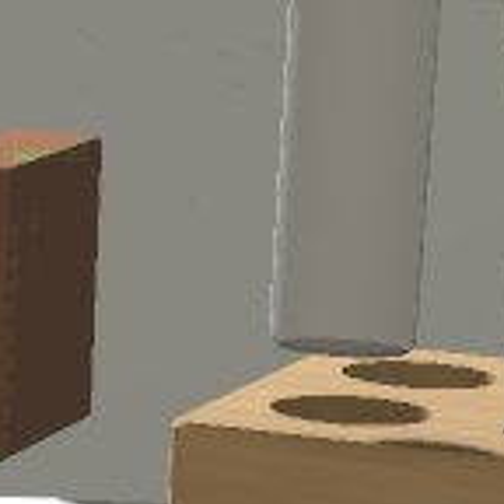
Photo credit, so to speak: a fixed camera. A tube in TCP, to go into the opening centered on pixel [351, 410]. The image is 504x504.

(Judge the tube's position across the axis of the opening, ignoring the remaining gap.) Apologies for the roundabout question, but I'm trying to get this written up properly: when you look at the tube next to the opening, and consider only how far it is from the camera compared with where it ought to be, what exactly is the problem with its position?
It's too close to the camera
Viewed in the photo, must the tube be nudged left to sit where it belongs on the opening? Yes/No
No
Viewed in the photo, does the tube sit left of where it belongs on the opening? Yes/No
Yes
